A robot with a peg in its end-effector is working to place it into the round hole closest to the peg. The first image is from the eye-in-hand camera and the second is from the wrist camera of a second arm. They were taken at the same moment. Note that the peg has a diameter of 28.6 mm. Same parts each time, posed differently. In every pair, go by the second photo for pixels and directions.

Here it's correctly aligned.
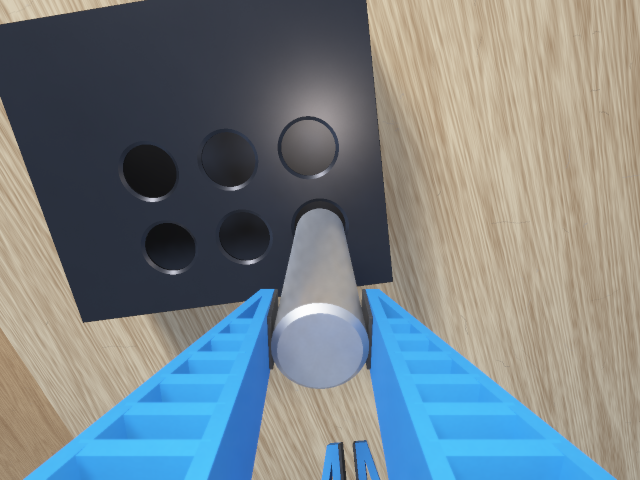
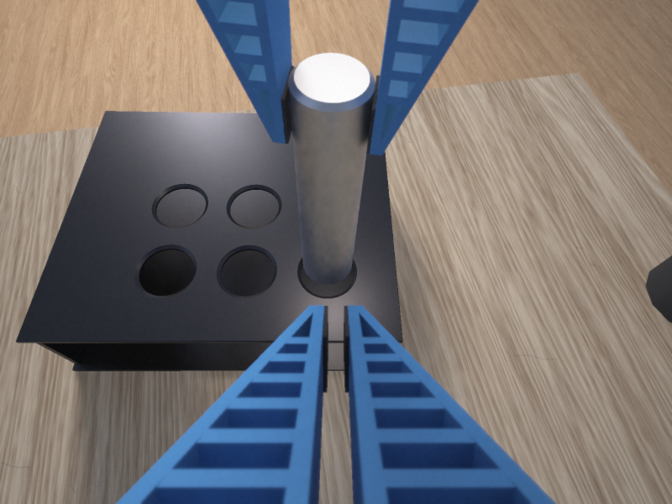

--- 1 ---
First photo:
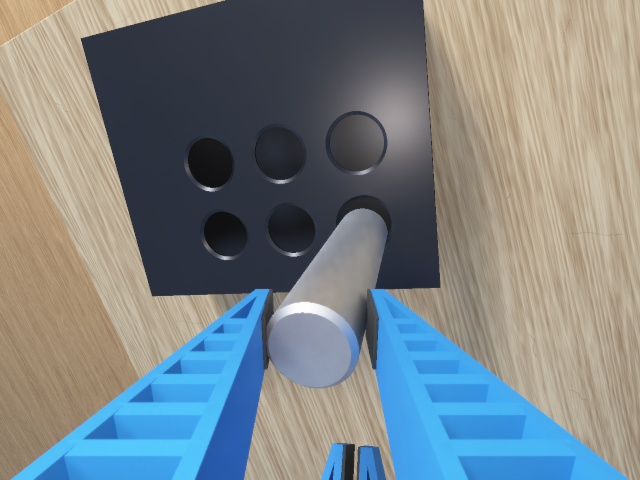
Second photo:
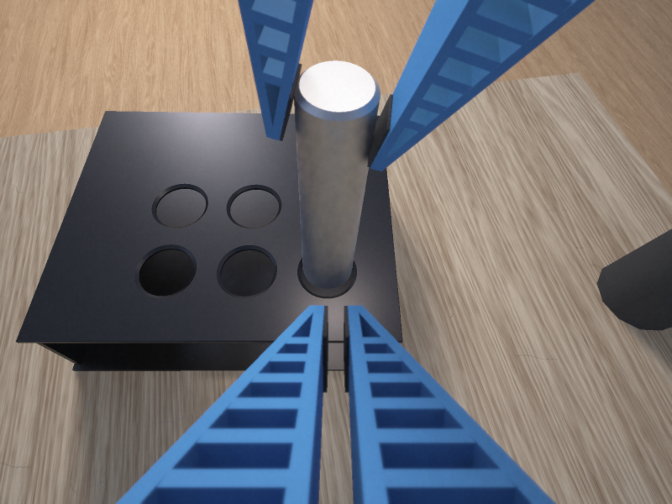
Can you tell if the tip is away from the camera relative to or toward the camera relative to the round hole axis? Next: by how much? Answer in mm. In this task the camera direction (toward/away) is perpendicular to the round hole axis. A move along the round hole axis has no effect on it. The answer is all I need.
Toward, 2.2 mm
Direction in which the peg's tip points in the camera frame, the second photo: [-0.04, 0.50, 0.86]
